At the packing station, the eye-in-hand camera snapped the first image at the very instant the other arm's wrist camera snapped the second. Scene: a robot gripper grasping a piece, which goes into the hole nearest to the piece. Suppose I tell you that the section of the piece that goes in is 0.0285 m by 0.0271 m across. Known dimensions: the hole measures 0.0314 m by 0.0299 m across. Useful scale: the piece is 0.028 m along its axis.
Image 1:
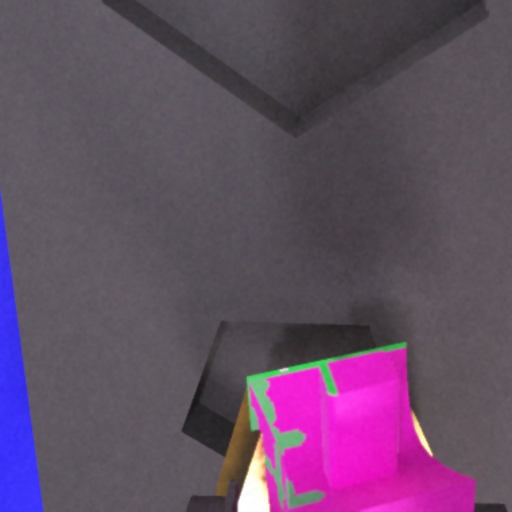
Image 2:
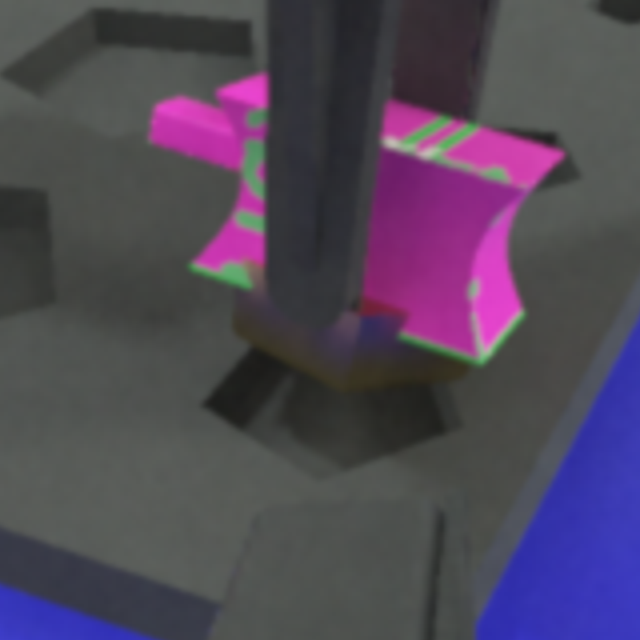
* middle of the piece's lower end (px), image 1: (318, 429)
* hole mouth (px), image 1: (294, 405)
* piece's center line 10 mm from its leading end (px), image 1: (338, 490)
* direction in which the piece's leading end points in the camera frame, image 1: [-0.30, -0.41, 0.86]
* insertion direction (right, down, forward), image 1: [0.00, -0.36, 0.93]
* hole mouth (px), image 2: (337, 389)
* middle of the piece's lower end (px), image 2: (351, 343)
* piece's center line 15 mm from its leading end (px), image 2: (374, 228)
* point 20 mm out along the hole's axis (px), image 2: (336, 252)
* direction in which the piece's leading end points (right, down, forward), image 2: [-0.23, 0.87, 0.42]
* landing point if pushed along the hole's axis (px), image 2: (351, 372)
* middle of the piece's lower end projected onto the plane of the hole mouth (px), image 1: (320, 406)
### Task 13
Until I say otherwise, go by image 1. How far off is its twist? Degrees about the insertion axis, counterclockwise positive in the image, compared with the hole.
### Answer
+3.1
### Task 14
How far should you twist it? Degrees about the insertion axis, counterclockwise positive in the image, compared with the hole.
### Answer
-3.1
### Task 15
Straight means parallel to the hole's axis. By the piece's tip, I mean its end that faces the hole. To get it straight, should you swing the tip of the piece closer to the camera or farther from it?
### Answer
farther
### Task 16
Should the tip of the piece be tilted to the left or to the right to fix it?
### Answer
The tip should be tilted to the right.
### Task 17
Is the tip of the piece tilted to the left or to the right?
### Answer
The tip is tilted to the left.
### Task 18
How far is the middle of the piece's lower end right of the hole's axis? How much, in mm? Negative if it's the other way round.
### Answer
3.6
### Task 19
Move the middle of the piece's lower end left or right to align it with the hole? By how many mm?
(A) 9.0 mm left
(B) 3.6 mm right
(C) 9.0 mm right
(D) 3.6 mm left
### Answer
D
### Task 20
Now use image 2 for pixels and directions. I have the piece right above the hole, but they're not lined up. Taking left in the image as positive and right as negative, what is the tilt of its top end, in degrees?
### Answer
-10.8°
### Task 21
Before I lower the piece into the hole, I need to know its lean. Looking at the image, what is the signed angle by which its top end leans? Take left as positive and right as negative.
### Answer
-10.8°
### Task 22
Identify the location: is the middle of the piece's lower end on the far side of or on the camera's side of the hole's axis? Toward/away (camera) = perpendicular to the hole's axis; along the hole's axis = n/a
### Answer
far side
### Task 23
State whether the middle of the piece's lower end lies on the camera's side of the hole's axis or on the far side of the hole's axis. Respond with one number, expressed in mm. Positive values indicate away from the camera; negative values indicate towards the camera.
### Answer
3.2
